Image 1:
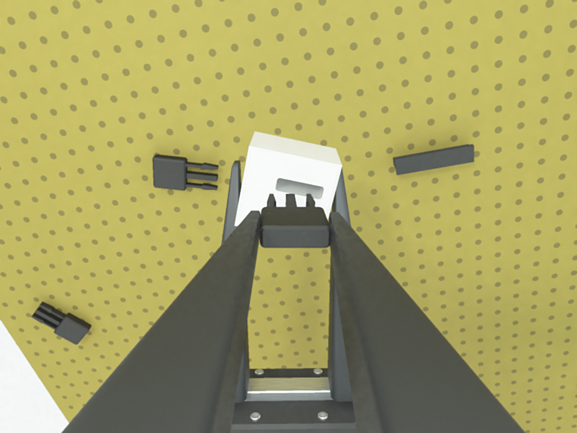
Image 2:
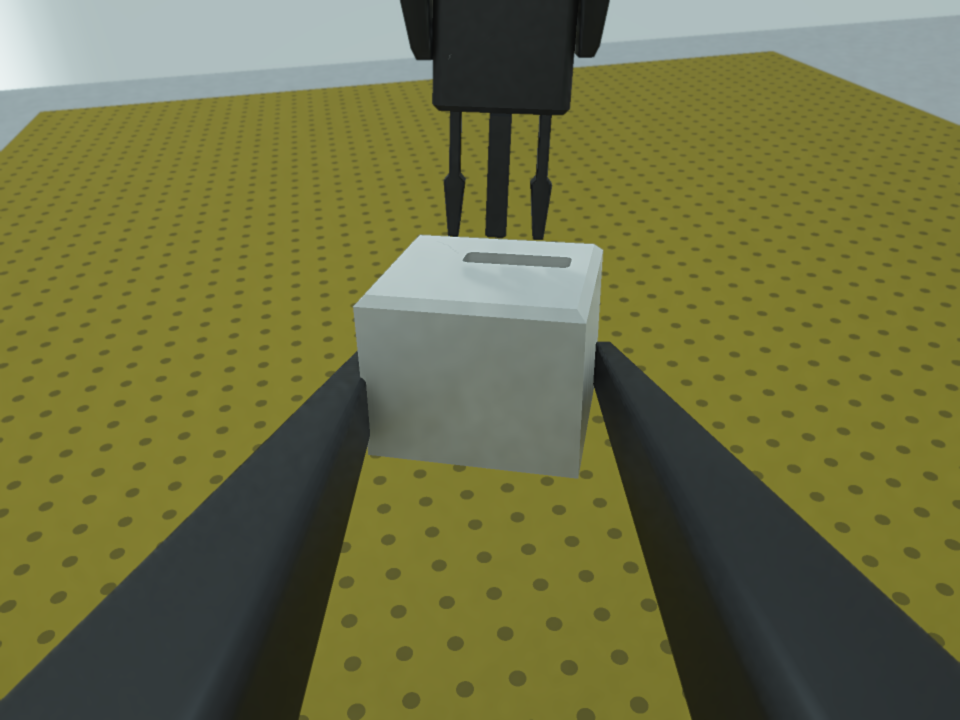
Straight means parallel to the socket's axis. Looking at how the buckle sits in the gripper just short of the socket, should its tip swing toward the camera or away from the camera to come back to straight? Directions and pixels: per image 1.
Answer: Its tip should swing 3° toward the camera.
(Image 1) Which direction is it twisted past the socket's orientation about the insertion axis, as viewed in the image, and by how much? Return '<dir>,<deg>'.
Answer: counterclockwise,11
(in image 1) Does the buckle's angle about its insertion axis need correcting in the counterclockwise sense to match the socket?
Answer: No.
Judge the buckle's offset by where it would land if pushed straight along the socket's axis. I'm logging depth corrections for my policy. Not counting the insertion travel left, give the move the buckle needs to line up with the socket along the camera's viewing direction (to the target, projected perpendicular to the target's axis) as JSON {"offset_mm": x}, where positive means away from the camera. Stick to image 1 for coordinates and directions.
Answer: {"offset_mm": -2.5}
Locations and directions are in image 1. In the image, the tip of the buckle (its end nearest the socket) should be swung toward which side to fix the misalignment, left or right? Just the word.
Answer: right
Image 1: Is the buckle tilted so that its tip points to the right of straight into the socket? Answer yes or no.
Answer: no
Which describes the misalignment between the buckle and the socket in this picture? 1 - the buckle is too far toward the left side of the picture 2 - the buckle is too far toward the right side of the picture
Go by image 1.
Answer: 1
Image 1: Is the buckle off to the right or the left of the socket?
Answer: It's off to the left.
